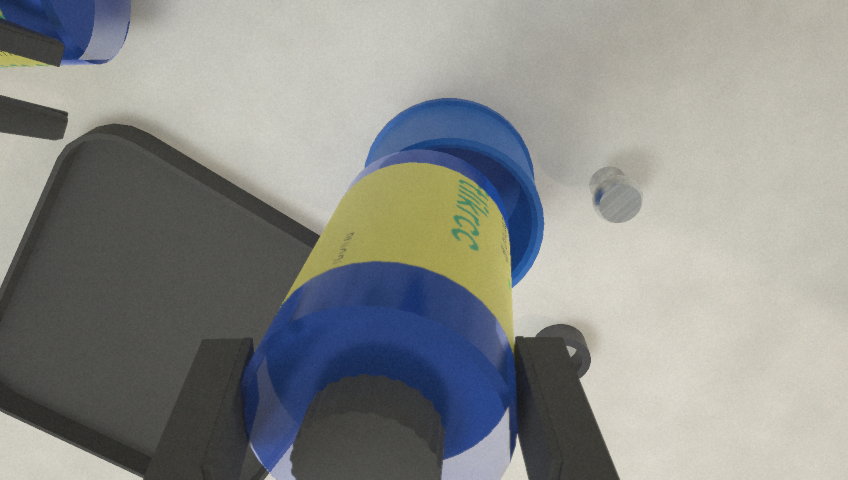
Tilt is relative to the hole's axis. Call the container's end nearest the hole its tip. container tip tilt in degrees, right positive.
4

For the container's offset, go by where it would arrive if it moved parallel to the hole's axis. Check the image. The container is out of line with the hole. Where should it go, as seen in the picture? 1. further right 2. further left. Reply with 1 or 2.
1

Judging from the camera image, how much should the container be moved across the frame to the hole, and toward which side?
9.9 mm toward the right

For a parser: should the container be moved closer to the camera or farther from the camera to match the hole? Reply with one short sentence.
It should be moved farther from the camera.

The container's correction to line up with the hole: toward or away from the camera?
Away
